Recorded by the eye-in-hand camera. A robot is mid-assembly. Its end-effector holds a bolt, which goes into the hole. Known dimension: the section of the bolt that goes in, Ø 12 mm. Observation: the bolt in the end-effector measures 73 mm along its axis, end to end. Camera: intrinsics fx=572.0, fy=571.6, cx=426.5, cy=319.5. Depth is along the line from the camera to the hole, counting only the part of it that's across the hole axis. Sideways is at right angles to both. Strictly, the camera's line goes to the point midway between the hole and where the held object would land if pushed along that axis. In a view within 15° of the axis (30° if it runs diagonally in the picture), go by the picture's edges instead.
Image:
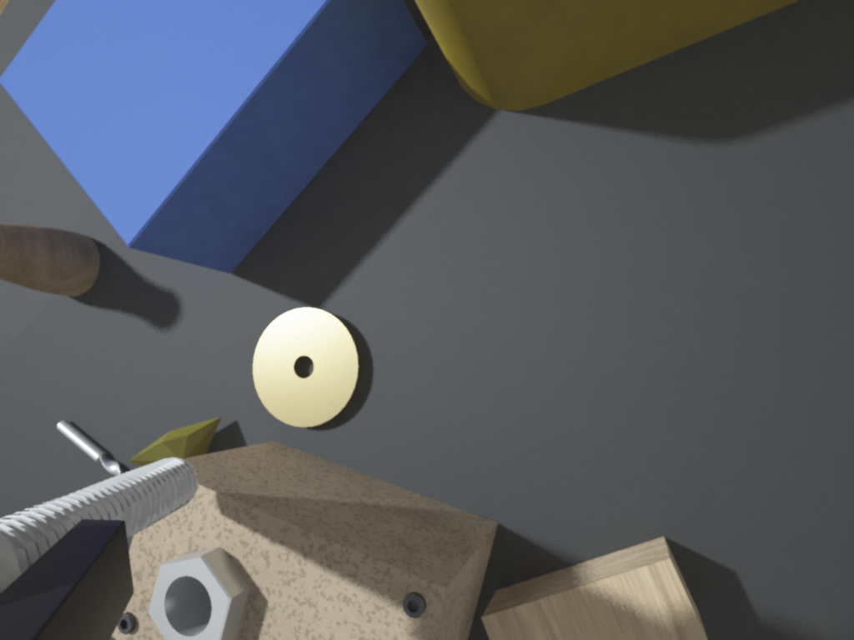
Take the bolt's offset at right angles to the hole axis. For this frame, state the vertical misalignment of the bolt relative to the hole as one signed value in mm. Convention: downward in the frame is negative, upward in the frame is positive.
+27.1 mm

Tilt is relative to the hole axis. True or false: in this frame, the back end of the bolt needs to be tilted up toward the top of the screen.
True

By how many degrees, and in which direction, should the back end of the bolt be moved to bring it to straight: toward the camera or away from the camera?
17°, away from the camera

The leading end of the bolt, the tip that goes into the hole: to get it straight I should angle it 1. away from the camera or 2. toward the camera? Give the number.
2

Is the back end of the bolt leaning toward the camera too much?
Yes
